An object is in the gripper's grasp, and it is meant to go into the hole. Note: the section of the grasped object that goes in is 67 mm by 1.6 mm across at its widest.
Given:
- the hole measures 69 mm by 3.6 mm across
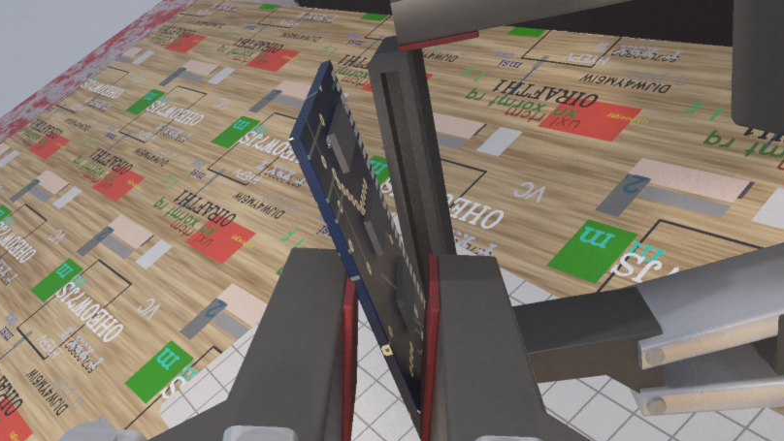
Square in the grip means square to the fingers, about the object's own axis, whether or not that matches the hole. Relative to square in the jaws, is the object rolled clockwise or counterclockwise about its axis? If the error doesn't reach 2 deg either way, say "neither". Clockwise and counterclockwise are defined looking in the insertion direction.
Counterclockwise
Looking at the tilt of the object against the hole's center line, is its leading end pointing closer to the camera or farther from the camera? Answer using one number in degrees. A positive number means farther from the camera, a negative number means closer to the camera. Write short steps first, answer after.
If it were straight, the object would be seen about 27° from end-on
It's seen about 25° from end-on
Its rear end leans 27 - 25 = 2° closer to the camera, so its leading end points farther from the camera
Final answer: 2
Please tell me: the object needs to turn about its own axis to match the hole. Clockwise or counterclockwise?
Clockwise
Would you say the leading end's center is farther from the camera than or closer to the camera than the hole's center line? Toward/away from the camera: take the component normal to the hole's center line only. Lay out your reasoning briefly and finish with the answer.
Leading end at (395, 235), hole at (420, 232)
Gap along the axis ≈ 21.3 mm
Pushed straight in, it lands at (407, 191)
Its miss has a component of 37.7 px closer to the camera
Scale that way ≈ 4.36 px/mm
Offset = 37.7 / 4.36 = 8.6 mm
Final answer: Closer
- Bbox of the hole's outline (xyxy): [379, 70, 453, 366]
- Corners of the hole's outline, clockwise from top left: (379, 73), (398, 70), (453, 365), (438, 366)
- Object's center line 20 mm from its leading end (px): (392, 289)
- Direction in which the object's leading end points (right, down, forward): [0.00, -0.48, 0.88]
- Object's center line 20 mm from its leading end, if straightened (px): (380, 289)
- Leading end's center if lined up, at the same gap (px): (409, 281)
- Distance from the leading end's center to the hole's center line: 9.8 mm
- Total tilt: 6 deg
